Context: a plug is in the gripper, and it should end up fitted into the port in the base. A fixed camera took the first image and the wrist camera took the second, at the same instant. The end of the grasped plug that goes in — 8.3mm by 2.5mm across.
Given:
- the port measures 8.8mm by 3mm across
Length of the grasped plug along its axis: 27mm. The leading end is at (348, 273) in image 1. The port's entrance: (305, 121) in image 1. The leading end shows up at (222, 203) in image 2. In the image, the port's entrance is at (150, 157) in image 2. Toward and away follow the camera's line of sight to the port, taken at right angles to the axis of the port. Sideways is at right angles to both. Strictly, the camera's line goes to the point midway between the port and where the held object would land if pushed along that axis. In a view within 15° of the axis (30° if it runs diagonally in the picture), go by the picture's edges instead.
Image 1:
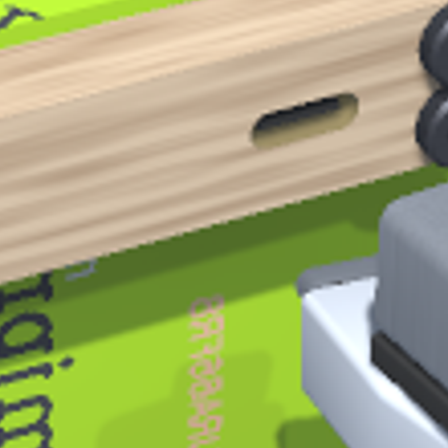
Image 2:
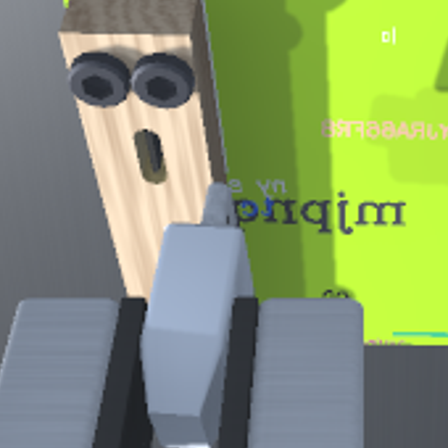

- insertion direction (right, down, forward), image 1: [-0.45, -0.42, 0.79]
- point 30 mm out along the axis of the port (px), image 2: (103, 382)
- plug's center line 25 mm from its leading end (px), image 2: (183, 414)
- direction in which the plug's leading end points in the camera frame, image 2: [0.08, -0.83, 0.54]
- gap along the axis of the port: 6.7 mm
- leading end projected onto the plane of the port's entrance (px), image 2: (229, 159)
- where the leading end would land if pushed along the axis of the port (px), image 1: (301, 228)
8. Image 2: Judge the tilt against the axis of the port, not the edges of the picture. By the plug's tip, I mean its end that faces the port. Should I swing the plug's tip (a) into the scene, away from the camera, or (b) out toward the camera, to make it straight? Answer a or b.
a
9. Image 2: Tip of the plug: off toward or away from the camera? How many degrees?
Toward, 8°
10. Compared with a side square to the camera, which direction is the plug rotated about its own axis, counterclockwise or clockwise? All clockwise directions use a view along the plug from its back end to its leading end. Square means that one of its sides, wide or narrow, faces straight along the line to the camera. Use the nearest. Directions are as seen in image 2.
counterclockwise
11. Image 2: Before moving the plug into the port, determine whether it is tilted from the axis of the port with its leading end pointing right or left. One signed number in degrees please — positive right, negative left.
1
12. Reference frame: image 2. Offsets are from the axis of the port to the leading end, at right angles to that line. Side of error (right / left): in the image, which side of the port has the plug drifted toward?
Right
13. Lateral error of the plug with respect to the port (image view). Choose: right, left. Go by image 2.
Right
